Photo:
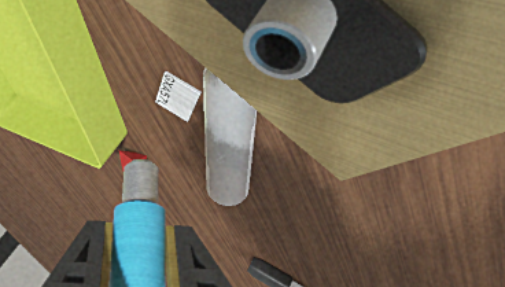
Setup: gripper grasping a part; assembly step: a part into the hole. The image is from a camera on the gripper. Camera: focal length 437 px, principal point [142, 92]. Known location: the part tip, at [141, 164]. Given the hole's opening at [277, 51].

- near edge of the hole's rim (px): [288, 37]
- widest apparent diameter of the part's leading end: 24 px
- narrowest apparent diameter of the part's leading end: 11 px
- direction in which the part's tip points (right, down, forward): [0.03, -0.81, 0.59]
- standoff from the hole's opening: 21.8 mm
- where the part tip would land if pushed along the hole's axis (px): [178, 113]
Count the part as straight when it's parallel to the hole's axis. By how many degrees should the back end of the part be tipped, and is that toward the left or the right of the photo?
30°, toward the left.
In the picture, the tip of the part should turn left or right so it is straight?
right
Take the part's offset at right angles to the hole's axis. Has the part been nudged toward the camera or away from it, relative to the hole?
Away from it
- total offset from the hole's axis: 46.6 mm
